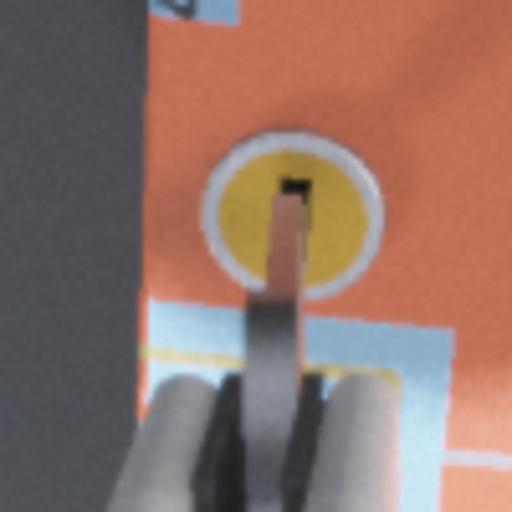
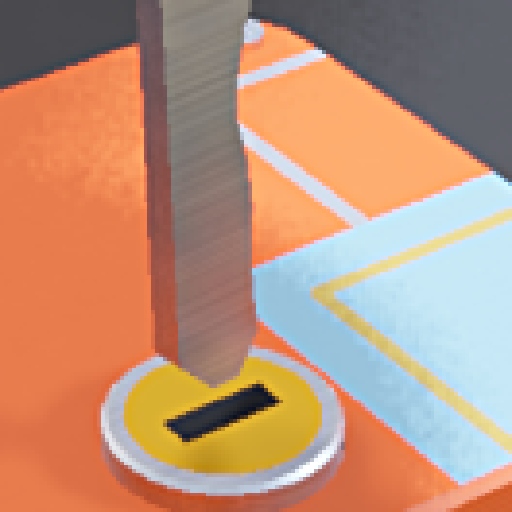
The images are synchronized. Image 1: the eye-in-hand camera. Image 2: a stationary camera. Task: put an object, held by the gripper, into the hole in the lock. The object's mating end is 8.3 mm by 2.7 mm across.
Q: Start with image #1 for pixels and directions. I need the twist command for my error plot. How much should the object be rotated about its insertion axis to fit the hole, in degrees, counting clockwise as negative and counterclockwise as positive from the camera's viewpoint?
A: -6°
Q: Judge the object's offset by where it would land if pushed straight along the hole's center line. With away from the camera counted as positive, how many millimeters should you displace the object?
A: 1 mm
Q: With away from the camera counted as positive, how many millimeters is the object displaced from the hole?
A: -1 mm
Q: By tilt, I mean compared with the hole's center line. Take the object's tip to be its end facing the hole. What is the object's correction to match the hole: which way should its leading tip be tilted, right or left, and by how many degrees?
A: Right, 4 degrees
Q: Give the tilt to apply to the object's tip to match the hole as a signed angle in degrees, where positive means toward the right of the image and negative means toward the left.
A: +4°
